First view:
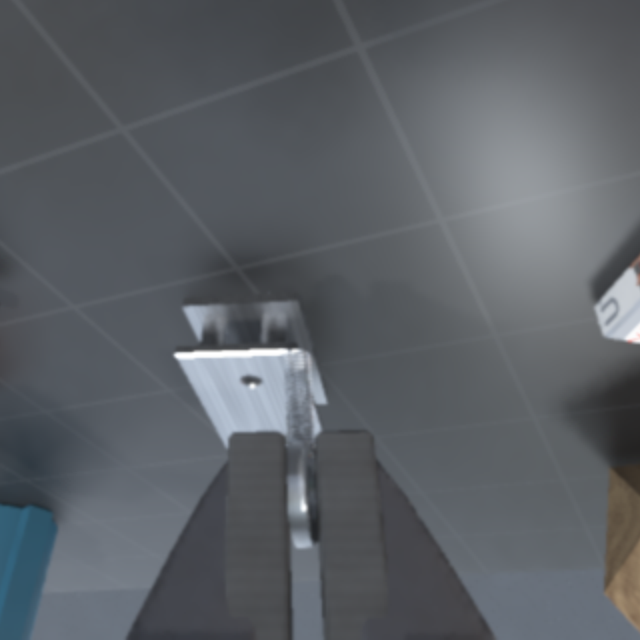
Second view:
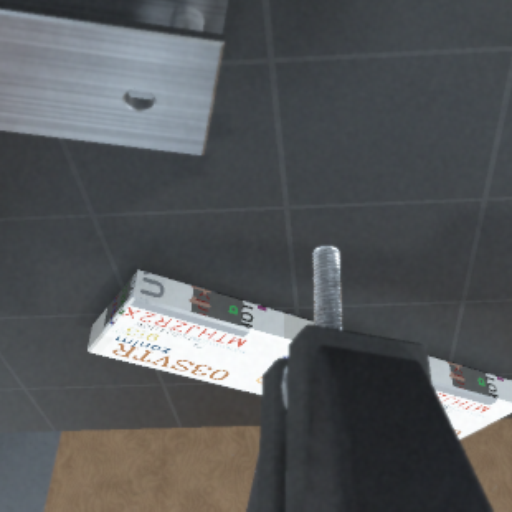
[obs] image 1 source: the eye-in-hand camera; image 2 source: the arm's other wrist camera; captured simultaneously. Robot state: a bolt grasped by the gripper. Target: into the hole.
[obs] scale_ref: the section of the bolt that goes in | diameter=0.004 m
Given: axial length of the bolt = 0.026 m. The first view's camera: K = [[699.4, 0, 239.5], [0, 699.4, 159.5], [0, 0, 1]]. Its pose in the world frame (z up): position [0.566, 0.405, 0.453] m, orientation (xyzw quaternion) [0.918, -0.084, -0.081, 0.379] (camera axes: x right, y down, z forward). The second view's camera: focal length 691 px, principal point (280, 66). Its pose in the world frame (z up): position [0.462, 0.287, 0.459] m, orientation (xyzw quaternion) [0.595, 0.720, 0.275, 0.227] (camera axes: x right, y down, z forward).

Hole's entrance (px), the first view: (251, 381)
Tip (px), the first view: (297, 356)
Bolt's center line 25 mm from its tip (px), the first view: (304, 538)
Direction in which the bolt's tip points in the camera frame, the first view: [0.02, -0.71, 0.70]
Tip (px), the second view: (326, 251)
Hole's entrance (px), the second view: (139, 100)
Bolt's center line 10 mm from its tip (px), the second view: (328, 316)
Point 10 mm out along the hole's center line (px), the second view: (128, 153)
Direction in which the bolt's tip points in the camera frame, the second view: [0.02, -0.71, 0.70]
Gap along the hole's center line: 12.1 mm
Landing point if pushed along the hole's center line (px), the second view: (322, 187)
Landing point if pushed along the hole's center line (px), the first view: (299, 288)
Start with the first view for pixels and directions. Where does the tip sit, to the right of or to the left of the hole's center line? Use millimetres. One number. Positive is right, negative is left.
+7.6
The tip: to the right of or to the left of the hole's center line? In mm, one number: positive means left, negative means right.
-7.6
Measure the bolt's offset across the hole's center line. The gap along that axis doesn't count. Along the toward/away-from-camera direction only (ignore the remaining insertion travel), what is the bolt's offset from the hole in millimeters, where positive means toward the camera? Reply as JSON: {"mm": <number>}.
{"mm": 32.7}
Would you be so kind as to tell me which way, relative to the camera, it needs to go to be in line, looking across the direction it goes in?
Away from the camera
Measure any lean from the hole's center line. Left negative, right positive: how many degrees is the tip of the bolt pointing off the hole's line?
-4°
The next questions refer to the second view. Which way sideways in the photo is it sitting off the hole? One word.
right
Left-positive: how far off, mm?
-28.6 mm
